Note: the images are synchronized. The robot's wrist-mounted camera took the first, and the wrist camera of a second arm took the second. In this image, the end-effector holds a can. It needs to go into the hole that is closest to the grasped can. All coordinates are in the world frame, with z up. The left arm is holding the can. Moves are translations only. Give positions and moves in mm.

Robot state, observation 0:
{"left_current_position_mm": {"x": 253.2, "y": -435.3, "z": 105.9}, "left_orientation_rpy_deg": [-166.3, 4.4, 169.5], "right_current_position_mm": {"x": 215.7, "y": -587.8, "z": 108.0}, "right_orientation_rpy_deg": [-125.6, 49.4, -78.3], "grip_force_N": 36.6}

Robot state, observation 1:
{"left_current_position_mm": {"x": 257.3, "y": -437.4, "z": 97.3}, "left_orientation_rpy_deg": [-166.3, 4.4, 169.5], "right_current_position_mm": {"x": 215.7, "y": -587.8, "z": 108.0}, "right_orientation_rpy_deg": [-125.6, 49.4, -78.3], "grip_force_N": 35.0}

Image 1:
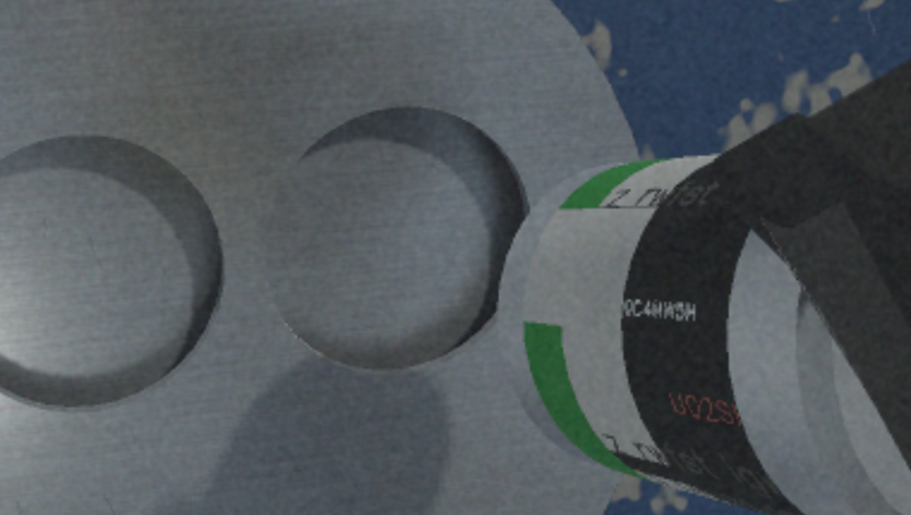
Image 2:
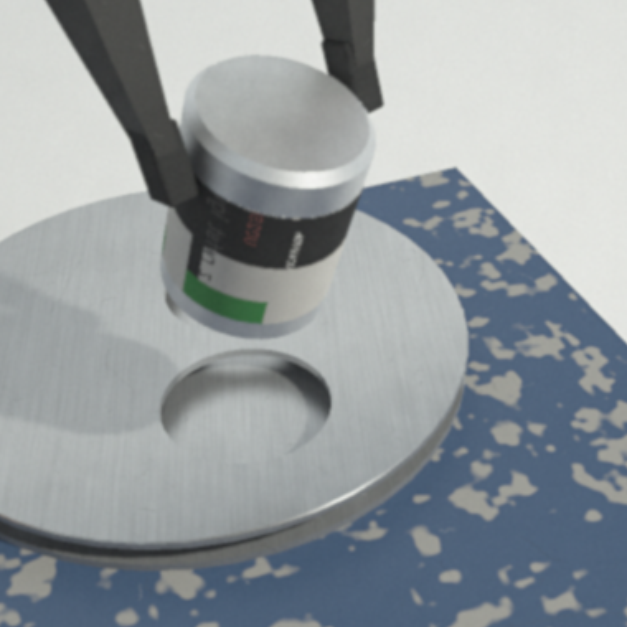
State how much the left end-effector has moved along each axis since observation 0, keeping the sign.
{"x": 4.1, "y": -2.1, "z": -8.6}

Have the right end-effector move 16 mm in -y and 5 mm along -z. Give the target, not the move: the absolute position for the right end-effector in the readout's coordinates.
{"x": 215.7, "y": -603.8, "z": 103.0}

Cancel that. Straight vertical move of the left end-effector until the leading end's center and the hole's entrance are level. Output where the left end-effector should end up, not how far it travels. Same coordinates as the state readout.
{"x": 257.3, "y": -437.4, "z": 47.5}
